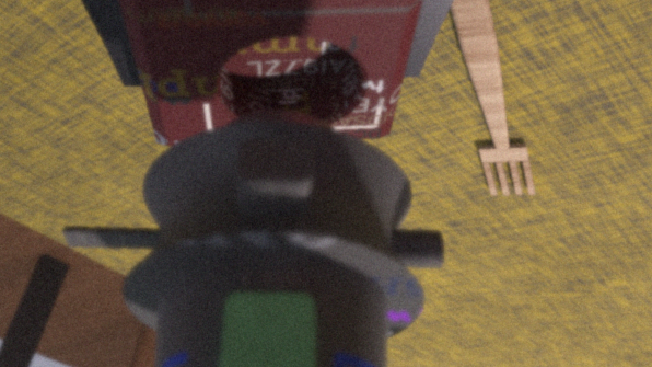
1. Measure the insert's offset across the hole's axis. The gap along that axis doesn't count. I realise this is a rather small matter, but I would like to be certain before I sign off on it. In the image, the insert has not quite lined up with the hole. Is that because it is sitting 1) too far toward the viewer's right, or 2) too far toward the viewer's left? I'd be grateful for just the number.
2
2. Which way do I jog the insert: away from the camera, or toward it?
away
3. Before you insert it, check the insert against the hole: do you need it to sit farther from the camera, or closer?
Farther
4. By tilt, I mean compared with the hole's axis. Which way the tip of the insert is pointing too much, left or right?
It points too much to the right.
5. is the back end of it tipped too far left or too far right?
left
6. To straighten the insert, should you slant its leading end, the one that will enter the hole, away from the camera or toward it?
toward
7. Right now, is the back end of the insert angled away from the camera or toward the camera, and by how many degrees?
Toward the camera, 4 degrees
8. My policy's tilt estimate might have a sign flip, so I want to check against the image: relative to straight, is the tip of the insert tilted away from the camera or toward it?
The tip is tilted away from the camera.
